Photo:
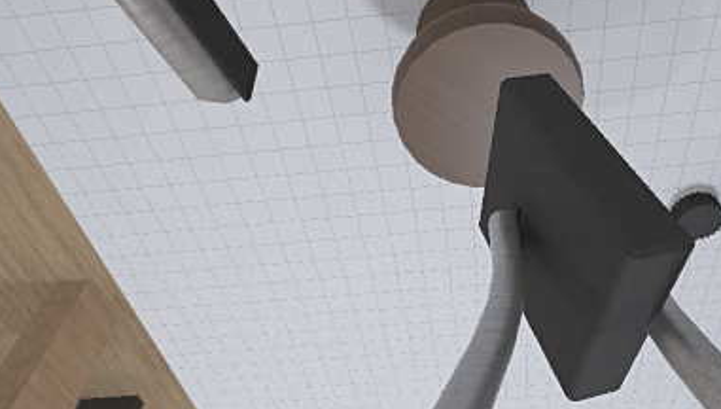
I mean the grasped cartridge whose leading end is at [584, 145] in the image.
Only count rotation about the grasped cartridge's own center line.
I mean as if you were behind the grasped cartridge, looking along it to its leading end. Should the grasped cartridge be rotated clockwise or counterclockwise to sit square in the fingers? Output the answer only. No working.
counterclockwise
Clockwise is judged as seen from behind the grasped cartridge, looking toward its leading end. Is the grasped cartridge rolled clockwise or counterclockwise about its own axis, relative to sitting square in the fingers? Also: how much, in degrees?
clockwise, 19°
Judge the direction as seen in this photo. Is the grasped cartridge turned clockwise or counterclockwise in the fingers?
counterclockwise
